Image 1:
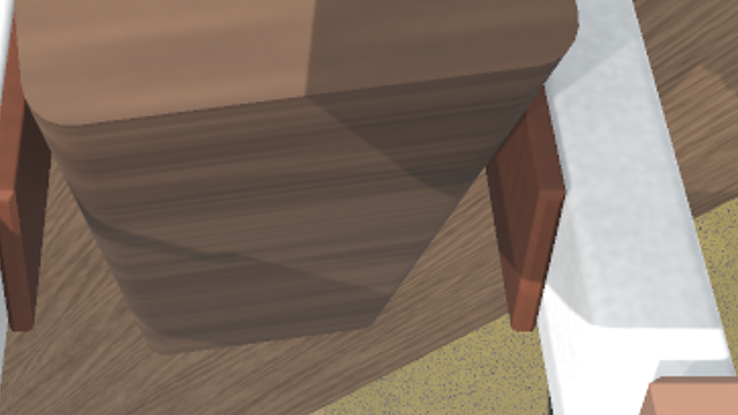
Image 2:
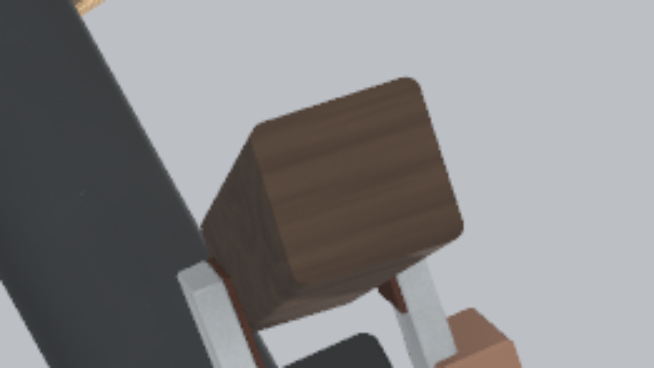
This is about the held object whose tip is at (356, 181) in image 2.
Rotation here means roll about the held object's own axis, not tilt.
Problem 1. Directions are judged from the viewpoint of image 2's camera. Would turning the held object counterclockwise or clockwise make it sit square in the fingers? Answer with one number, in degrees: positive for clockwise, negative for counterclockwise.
-7

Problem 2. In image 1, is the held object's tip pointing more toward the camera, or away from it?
Away

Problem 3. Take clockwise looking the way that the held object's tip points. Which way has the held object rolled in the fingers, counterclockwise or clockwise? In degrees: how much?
Counterclockwise, 7°

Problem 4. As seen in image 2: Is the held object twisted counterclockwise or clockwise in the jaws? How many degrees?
Clockwise, 7°
